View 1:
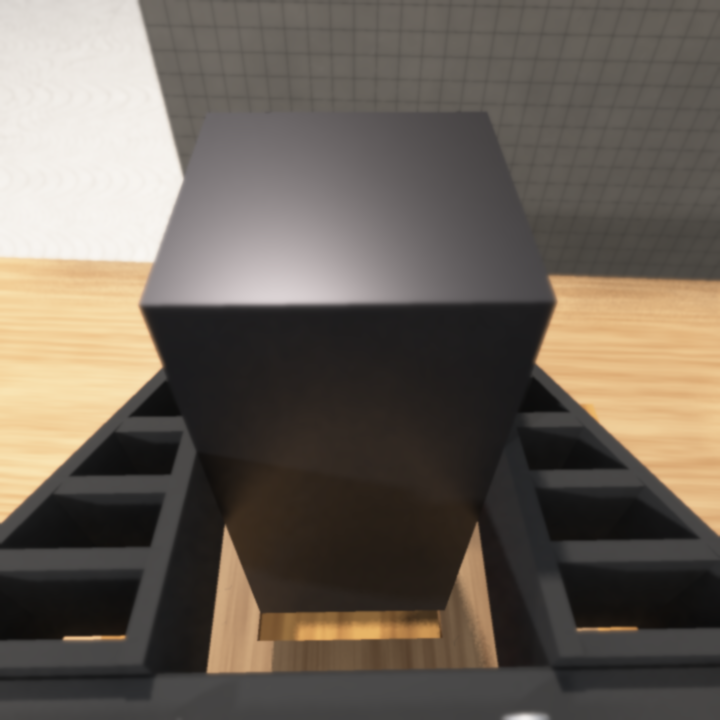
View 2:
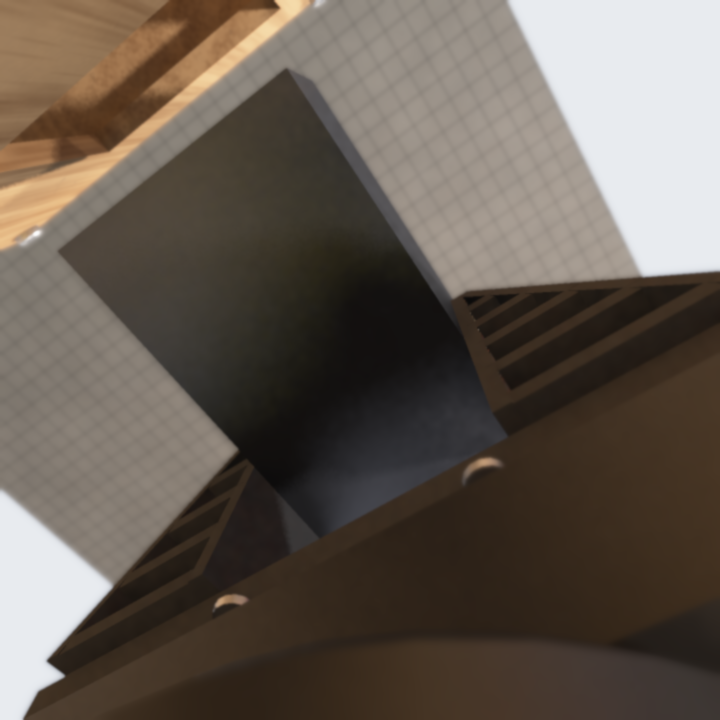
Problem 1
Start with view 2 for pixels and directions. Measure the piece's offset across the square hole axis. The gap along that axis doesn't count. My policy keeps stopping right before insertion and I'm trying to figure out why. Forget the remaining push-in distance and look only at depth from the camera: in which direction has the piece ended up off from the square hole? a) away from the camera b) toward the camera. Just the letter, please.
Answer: a
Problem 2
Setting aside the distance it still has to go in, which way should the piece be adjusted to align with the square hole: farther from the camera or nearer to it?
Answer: Nearer
